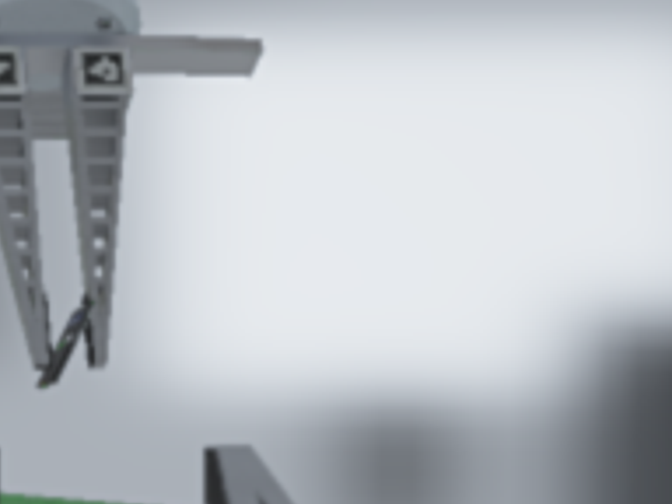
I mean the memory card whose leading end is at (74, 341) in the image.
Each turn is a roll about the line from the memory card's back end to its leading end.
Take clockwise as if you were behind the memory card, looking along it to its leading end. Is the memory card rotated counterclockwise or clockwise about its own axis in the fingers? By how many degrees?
28.8° counterclockwise
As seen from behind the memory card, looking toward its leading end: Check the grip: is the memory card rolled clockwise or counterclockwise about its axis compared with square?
counterclockwise
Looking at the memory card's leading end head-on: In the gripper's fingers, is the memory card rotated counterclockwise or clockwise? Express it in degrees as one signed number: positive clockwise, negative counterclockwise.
+28.8
